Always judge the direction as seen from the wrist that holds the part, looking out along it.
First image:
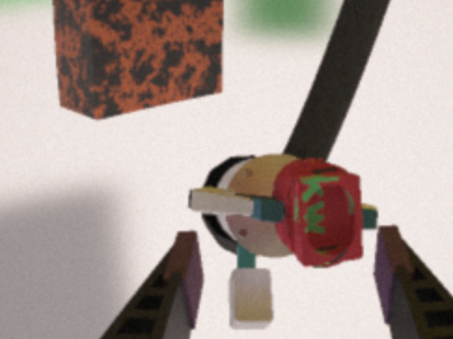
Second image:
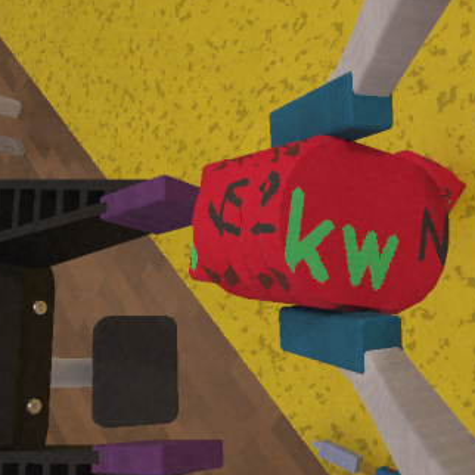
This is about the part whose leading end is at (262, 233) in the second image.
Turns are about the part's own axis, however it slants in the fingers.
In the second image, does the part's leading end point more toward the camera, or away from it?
Away
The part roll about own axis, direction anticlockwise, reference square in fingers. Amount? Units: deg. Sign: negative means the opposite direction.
-11
